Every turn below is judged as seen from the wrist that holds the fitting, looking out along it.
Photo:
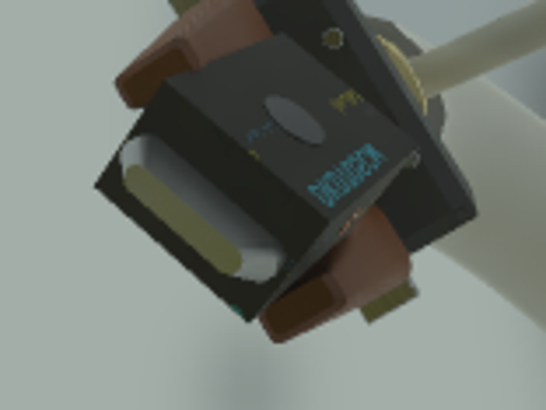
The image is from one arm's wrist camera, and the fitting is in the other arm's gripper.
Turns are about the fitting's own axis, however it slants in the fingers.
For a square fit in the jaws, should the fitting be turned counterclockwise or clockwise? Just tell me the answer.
Counterclockwise

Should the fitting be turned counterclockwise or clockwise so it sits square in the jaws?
Counterclockwise
